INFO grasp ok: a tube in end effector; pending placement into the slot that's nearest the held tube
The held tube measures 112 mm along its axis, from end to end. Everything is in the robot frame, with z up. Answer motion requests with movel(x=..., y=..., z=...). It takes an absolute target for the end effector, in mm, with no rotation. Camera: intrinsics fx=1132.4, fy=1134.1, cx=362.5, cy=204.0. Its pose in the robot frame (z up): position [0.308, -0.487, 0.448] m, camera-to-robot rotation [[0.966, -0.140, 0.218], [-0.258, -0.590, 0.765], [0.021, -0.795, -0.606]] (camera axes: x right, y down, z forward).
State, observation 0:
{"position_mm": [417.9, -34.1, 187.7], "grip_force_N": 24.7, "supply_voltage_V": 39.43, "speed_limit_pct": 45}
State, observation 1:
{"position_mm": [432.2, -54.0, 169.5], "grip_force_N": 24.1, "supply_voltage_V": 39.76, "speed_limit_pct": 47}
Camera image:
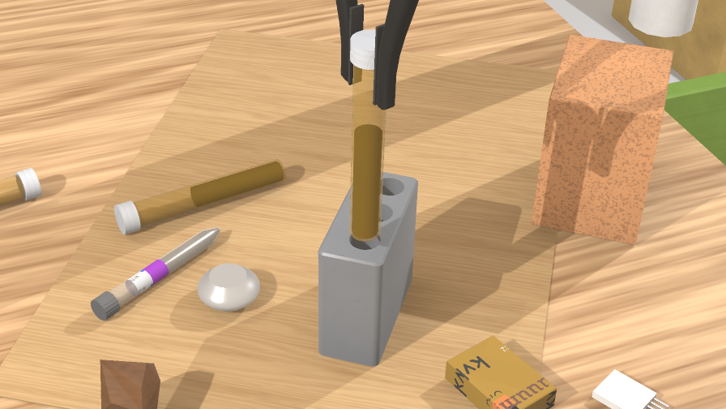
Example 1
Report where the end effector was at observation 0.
[417.9, -34.1, 187.7]
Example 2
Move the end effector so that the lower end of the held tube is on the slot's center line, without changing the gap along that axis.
movel(x=434.7, y=-45.8, z=169.5)
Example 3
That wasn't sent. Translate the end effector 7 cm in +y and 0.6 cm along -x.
movel(x=426.2, y=16.0, z=169.5)
